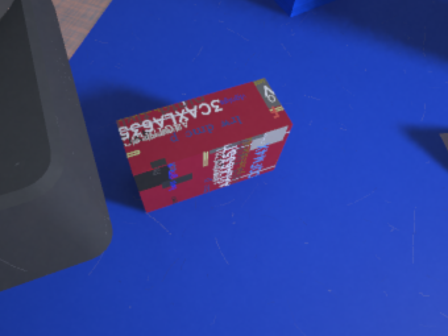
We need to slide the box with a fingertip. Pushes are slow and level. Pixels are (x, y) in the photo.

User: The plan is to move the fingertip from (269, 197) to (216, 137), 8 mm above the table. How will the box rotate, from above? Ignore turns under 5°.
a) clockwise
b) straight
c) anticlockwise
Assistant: c
